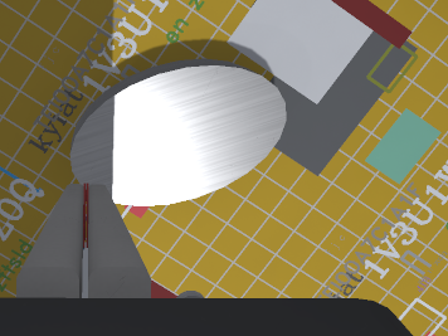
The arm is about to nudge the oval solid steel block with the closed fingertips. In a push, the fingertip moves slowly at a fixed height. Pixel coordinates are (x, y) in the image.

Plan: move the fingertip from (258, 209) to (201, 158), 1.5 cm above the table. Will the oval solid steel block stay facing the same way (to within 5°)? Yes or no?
Yes
